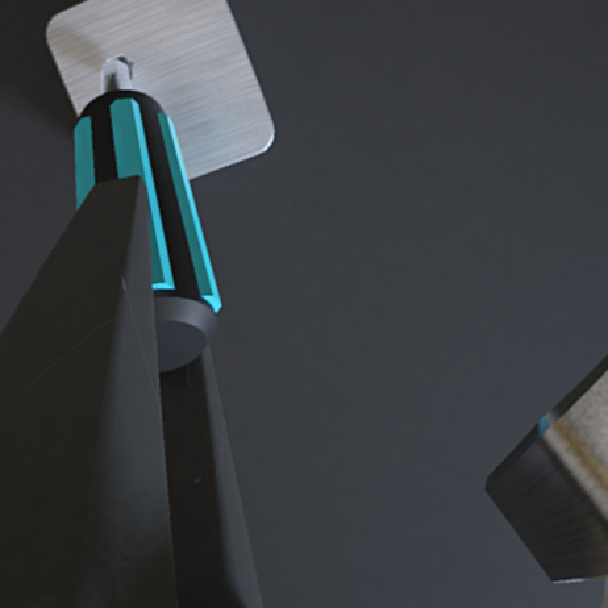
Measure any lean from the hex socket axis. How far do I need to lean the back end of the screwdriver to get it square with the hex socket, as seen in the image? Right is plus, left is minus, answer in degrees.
-11°
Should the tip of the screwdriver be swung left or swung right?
It should be swung right.
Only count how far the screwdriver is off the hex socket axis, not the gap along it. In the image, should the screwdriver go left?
No
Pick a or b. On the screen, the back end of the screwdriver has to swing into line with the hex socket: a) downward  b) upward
b
